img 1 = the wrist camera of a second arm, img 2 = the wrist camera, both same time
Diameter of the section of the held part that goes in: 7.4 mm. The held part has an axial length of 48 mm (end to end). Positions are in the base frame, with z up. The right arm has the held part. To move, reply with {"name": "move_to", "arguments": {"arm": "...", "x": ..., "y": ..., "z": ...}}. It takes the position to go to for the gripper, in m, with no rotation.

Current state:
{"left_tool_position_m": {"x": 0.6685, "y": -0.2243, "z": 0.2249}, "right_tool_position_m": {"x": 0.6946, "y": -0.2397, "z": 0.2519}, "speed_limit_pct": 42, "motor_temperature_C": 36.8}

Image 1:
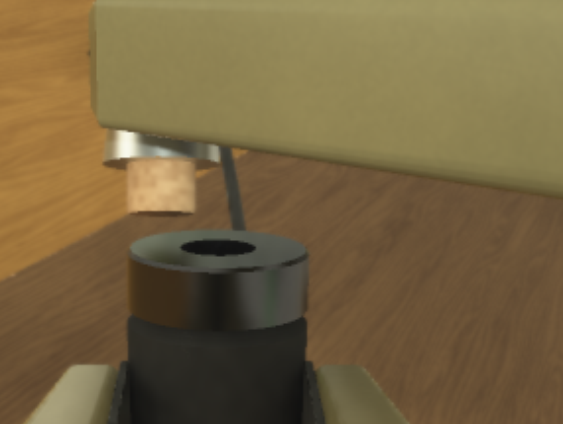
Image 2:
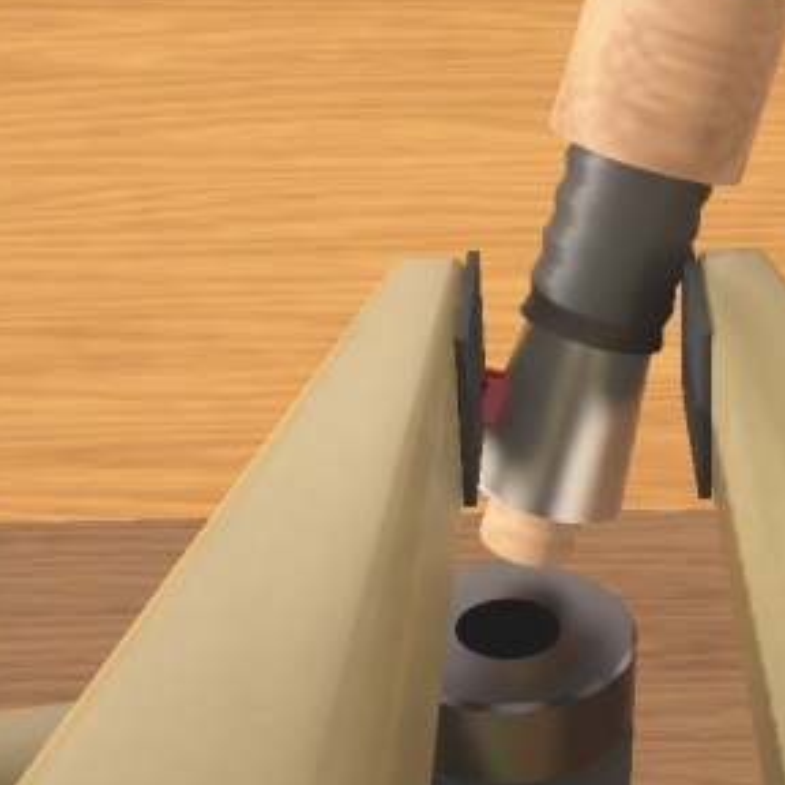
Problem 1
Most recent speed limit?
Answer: 42%

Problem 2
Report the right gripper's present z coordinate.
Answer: 0.2519

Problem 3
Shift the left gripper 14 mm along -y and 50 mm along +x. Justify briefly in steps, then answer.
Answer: Now at {"x": 0.6685, "y": -0.2243, "z": 0.2249}
Move by {"x": 0.0500, "y": -0.0140, "z": 0.0000}
x: 0.6685 + 0.0500 = 0.7185
y: -0.2243 - 0.0140 = -0.2383
z: 0.2249 + 0.0000 = 0.2249
Answer: {"name": "move_to", "arguments": {"arm": "left", "x": 0.7185, "y": -0.2383, "z": 0.2249}}
